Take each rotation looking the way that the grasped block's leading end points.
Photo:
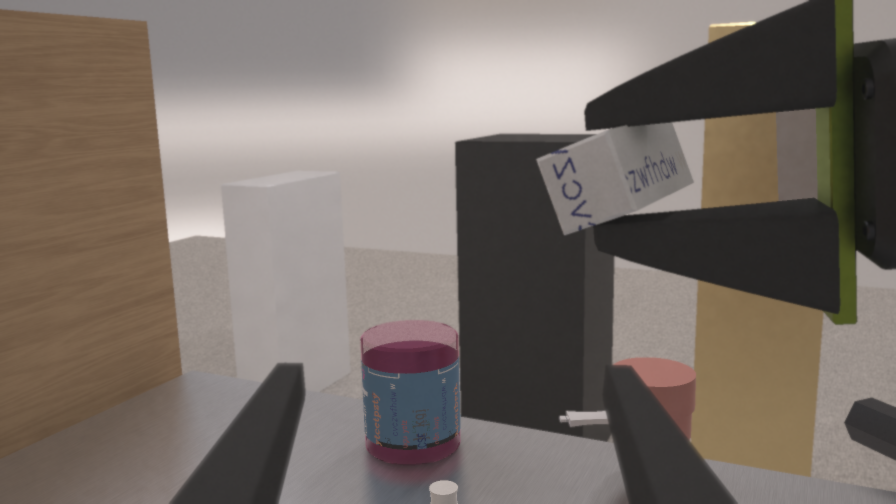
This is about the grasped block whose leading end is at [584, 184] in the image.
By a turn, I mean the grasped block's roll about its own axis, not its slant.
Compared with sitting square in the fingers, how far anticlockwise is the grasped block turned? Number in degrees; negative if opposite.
-17
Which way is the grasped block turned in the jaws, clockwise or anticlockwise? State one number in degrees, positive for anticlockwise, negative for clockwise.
-17
